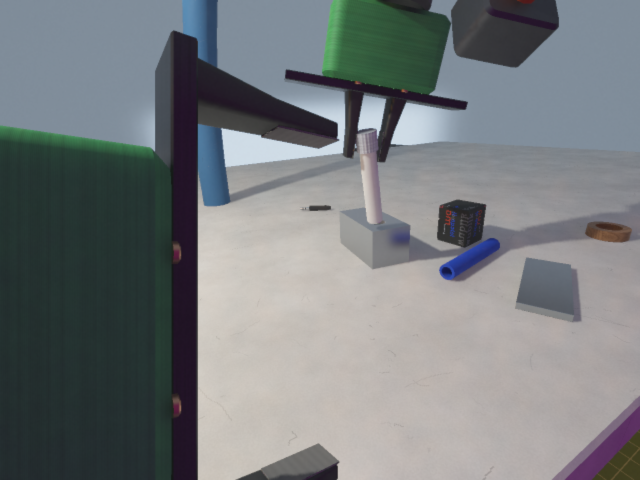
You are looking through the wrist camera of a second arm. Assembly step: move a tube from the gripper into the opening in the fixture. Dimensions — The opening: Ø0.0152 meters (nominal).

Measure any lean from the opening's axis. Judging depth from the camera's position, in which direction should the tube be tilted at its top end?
Away from the camera's position
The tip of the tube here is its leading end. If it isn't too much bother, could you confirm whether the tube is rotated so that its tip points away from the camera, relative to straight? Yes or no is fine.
Yes
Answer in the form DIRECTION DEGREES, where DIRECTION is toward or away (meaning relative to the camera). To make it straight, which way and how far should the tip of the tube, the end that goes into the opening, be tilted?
toward 10
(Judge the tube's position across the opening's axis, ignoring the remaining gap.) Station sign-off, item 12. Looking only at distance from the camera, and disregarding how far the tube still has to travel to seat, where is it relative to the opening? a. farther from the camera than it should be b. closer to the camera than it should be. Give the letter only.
b
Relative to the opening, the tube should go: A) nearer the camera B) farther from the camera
B
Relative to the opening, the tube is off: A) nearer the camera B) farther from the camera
A
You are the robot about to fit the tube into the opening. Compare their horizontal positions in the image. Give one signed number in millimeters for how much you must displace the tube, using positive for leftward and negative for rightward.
-2 mm
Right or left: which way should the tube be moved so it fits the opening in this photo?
right
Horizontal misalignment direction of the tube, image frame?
left
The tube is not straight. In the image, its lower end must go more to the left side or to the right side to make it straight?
left
